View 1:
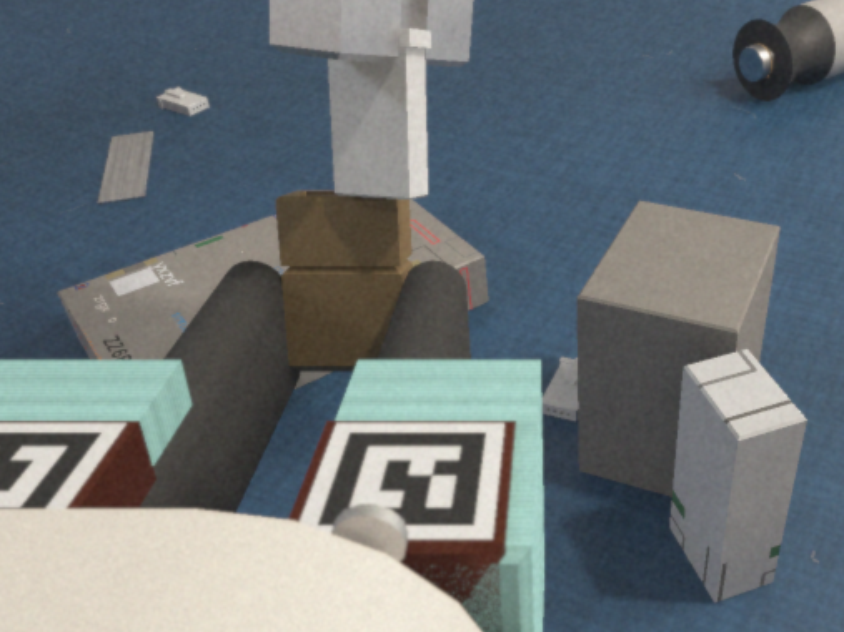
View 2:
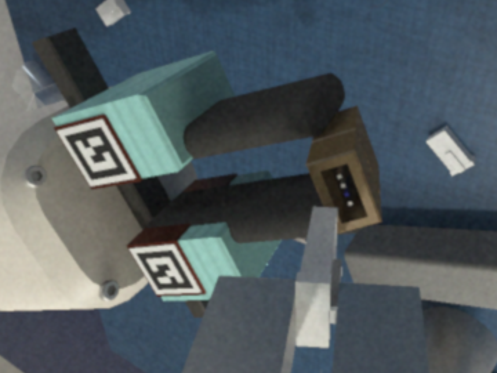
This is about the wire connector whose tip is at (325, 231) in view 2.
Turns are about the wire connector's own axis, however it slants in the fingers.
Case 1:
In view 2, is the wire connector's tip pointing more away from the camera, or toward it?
away

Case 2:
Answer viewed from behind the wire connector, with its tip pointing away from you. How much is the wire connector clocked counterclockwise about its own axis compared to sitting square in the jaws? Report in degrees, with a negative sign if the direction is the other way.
0
